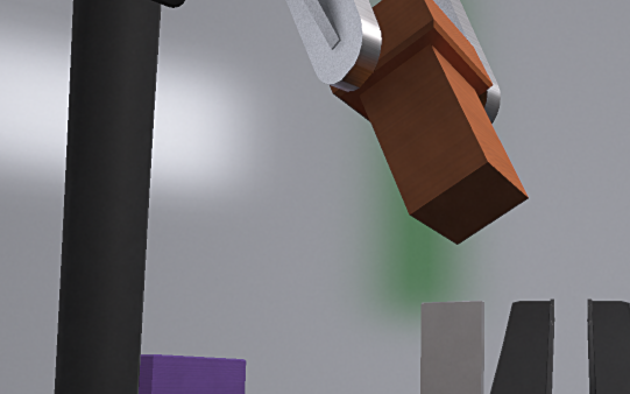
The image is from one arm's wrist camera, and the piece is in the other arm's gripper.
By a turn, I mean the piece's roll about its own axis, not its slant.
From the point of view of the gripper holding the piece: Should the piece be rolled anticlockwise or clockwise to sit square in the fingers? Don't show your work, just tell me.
clockwise
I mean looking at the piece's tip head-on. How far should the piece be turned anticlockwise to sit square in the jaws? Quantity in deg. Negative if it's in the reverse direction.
+16.4
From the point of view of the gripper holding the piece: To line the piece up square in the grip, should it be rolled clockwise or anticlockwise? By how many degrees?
clockwise, 16.4 degrees
